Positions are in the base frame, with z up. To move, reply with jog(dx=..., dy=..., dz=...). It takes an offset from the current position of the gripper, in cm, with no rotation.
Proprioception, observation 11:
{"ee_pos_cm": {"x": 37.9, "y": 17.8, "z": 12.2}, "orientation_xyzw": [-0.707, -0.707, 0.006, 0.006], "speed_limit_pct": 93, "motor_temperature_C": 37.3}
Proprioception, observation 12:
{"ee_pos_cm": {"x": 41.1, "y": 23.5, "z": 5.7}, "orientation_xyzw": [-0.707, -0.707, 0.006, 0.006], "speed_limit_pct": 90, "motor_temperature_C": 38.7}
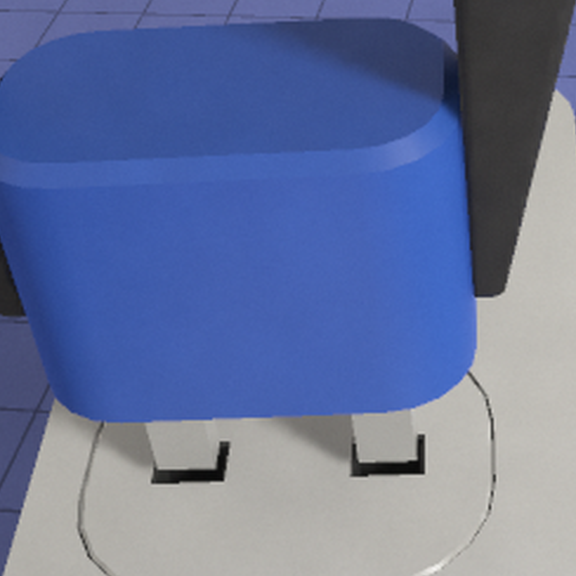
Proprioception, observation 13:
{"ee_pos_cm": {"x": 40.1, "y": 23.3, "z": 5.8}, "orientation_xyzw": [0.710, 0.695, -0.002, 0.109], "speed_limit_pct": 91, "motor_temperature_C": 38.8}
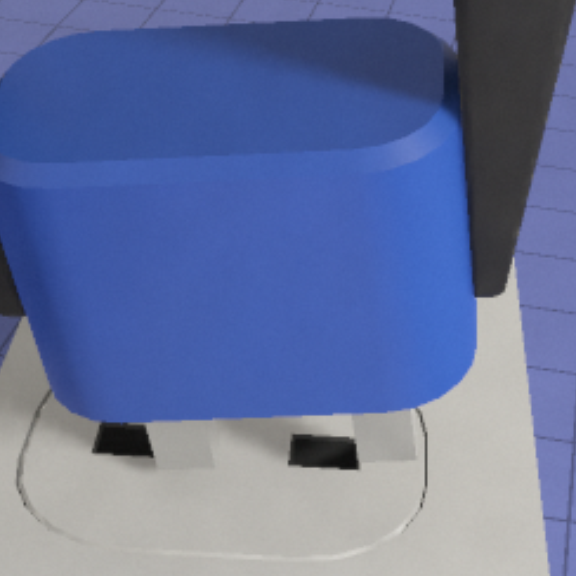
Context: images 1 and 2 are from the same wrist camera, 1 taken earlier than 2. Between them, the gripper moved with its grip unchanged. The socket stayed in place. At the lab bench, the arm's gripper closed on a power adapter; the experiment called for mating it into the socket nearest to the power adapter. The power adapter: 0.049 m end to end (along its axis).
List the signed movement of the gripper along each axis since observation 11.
{"x": 2.2, "y": 5.5, "z": -6.4}

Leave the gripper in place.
jog(dx=0.0, dy=0.0, dz=0.0)
